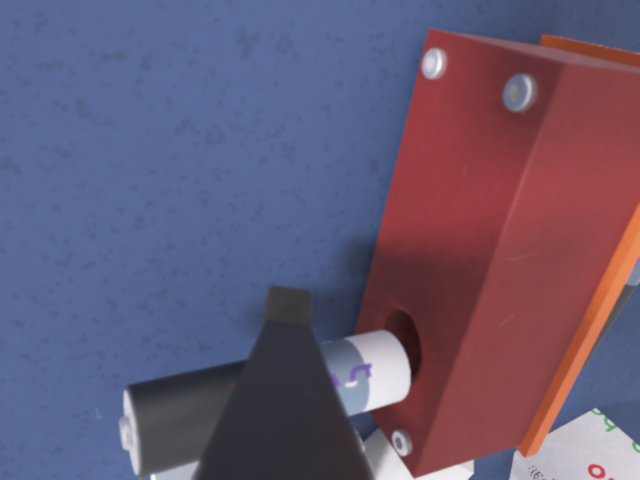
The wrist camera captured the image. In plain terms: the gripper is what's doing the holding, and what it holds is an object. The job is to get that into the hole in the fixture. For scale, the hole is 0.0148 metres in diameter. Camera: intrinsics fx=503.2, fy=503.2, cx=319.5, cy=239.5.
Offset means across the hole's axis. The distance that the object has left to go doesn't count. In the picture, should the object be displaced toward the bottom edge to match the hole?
No

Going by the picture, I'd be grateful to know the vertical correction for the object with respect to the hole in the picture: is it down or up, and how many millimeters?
Up, 4.0 mm

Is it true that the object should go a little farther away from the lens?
Yes

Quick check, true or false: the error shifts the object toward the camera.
True

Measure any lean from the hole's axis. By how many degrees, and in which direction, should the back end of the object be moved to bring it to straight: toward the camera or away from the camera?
2°, away from the camera

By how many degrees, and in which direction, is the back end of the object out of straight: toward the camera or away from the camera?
2°, toward the camera

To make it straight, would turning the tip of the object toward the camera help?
Yes

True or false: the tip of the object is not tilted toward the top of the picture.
False
